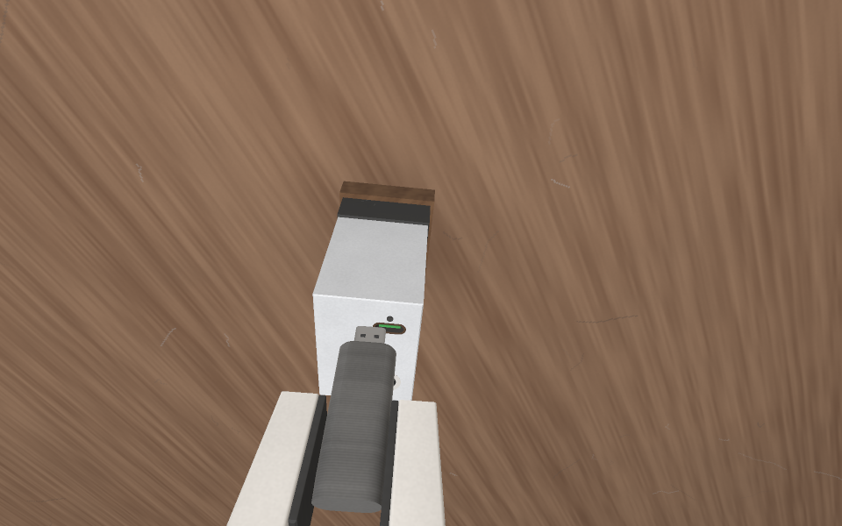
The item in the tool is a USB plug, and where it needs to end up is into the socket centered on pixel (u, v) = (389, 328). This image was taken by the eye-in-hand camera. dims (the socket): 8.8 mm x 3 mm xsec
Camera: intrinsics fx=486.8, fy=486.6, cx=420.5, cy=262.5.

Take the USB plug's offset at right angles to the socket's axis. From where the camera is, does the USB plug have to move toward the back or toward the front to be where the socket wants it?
back
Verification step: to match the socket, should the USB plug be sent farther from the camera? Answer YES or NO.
YES
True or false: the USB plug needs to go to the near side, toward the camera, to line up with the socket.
False
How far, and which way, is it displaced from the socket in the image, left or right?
5.2 mm left
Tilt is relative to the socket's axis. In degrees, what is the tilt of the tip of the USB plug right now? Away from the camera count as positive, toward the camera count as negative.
-8°
